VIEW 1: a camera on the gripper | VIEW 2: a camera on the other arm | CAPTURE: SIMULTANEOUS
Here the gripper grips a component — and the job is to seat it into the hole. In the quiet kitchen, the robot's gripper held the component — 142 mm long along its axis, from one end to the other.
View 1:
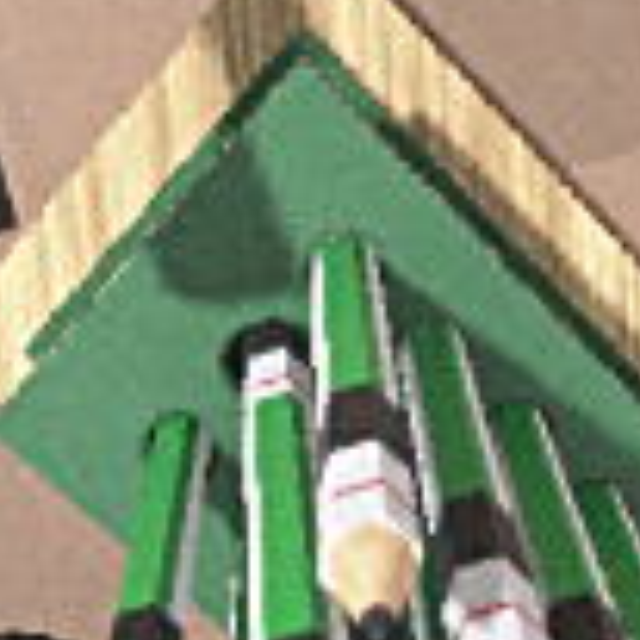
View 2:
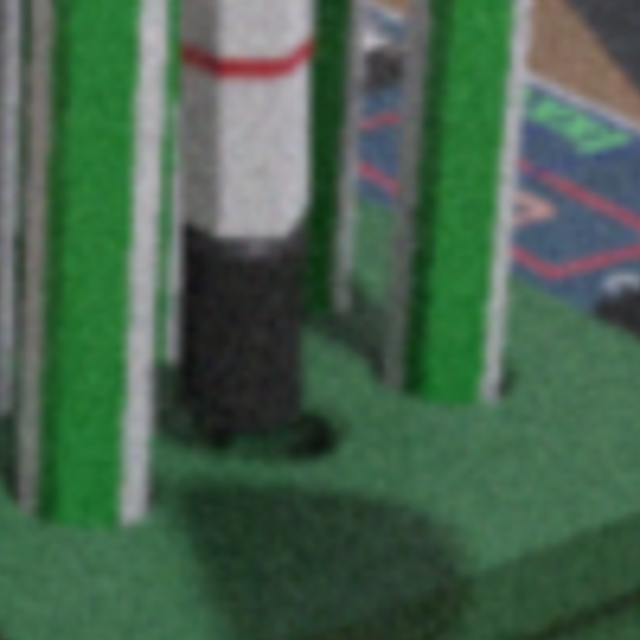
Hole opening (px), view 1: [260, 364]
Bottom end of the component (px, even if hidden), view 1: [274, 348]
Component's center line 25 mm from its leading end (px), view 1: [279, 409]
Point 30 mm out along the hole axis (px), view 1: [255, 440]
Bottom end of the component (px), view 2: [239, 412]
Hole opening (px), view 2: [269, 422]
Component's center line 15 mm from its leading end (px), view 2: [242, 202]
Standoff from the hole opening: 1.8 mm
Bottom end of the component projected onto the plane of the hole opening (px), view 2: [237, 436]
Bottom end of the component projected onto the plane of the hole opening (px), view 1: [274, 344]
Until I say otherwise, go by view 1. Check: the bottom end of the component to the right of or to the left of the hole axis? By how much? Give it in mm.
Right, 1.7 mm
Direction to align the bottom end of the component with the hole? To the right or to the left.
Left
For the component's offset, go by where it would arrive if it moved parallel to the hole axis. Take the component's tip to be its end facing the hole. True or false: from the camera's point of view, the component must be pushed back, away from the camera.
True
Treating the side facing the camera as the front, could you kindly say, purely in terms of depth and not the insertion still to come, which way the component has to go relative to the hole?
Toward the back
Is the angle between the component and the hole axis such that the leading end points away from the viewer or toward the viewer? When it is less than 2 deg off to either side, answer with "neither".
neither
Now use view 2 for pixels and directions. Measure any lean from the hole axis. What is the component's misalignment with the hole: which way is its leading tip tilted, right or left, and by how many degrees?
Right, 2.0 degrees
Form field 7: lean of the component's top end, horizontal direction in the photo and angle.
Left, 2.0°
